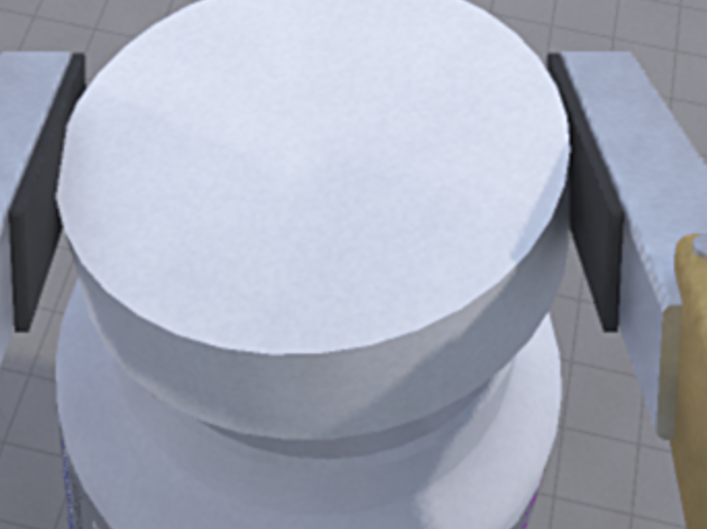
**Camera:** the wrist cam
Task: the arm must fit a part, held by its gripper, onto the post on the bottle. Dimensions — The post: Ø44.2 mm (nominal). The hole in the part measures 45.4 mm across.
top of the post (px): (319, 272)
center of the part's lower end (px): (322, 229)
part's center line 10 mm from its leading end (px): (313, 162)
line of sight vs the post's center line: 33 deg
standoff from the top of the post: 8.3 mm
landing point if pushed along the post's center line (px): (318, 274)
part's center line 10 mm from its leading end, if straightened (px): (329, 170)

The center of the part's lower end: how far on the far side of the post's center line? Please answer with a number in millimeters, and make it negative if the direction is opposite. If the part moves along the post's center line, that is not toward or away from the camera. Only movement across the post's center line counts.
-0.3

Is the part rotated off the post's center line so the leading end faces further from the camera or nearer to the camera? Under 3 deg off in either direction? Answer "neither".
nearer

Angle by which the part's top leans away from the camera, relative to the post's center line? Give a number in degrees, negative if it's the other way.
+5
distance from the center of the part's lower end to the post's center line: 0.3 mm
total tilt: 11 deg
